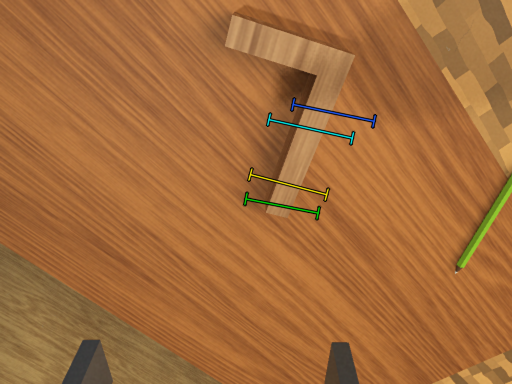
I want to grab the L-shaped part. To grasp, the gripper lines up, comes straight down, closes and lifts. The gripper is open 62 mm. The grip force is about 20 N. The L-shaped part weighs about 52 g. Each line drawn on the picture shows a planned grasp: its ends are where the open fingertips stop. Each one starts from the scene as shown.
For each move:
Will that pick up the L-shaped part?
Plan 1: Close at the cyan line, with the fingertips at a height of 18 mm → Yes.
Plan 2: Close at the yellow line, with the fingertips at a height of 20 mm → Yes.
